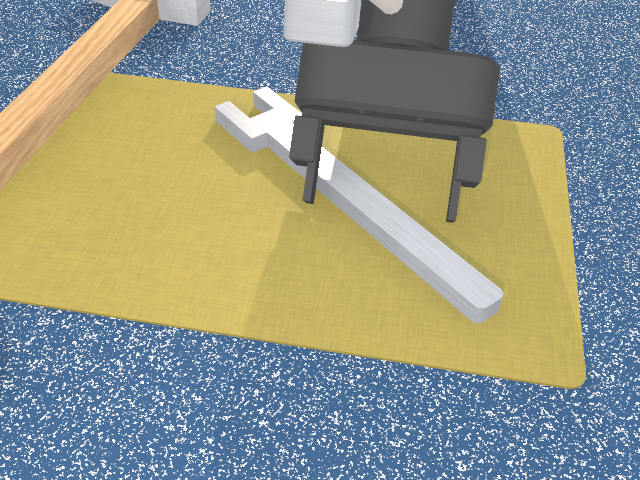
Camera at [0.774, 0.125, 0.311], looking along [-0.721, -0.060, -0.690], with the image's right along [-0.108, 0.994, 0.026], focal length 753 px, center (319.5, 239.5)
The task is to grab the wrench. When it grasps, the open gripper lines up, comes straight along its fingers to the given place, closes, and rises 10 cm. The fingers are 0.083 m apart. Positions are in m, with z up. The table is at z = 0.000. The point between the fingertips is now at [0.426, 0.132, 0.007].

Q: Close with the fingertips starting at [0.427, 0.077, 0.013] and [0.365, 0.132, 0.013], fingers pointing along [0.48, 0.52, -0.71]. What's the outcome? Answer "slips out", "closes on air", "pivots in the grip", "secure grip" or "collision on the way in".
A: secure grip
